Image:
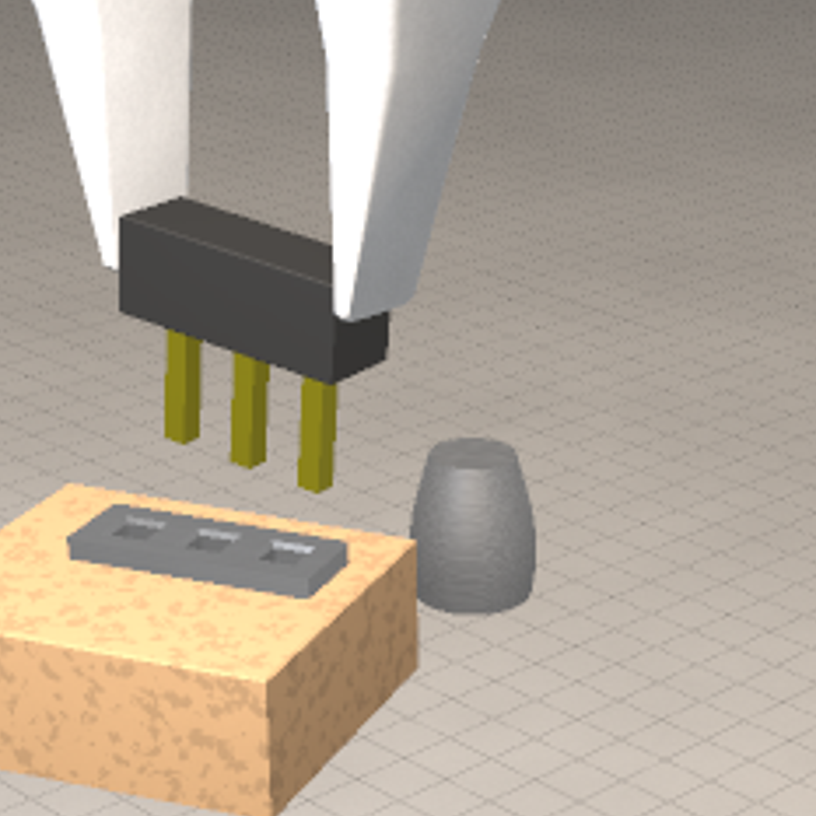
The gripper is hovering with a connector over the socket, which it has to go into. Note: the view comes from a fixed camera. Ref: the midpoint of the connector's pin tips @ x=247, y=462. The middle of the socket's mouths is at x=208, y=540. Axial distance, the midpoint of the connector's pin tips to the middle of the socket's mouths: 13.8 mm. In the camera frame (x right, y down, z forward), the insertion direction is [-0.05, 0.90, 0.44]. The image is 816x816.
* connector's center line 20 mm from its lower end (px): x=252, y=333
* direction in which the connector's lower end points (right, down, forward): [-0.13, 0.87, 0.47]
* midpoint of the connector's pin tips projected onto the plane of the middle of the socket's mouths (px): x=251, y=549
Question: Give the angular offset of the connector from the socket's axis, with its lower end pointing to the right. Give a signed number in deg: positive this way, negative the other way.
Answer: -4
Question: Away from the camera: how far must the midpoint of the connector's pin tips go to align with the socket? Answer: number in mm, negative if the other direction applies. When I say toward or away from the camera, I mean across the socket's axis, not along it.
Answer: 3.9
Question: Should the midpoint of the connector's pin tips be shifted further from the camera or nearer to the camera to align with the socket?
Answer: further
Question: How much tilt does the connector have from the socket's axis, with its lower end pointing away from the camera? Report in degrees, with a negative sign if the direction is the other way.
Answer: 3
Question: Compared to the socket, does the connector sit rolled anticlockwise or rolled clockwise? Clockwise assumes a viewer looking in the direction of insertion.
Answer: clockwise
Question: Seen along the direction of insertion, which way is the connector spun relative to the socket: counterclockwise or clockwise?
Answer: It's spun clockwise.
